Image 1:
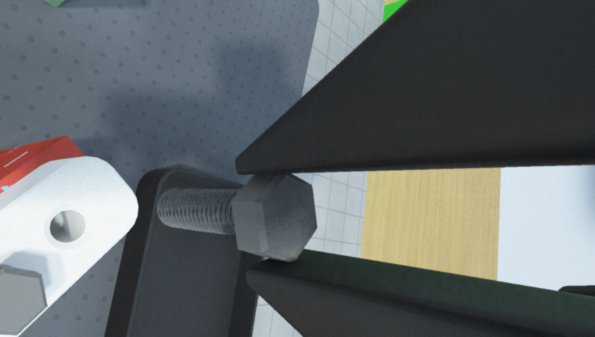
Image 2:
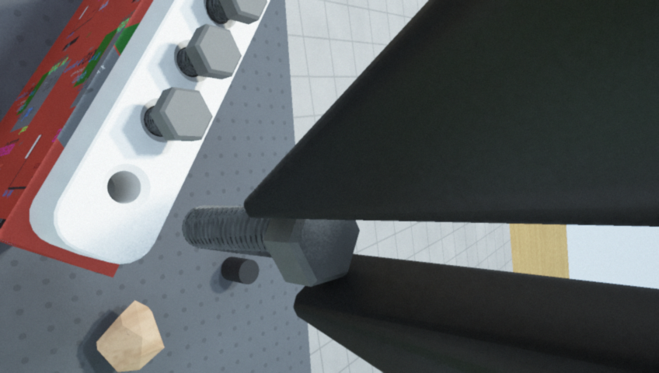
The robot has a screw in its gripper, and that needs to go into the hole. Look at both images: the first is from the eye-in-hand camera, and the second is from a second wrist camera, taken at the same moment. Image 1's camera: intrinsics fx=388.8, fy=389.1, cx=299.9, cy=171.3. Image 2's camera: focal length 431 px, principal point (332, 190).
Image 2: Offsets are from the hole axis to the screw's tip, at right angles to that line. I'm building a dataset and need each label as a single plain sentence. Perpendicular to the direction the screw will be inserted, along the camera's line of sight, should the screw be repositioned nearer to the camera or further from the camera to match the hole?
It should be repositioned further from the camera.
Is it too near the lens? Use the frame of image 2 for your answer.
Yes
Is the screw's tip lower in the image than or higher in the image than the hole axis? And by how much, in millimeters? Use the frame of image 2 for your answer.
lower, 8 mm
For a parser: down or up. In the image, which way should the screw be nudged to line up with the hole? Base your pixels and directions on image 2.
up
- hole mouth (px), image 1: (70, 226)
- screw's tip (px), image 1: (174, 207)
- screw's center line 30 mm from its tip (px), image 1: (280, 215)
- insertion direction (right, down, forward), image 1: [-0.76, 0.02, 0.65]
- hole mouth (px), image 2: (127, 187)
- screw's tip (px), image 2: (200, 226)
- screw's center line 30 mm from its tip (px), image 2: (319, 234)
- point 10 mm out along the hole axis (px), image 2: (145, 186)
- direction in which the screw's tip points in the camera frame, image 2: [-0.75, 0.02, 0.66]
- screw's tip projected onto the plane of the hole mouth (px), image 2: (114, 219)
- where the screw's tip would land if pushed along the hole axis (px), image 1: (94, 202)
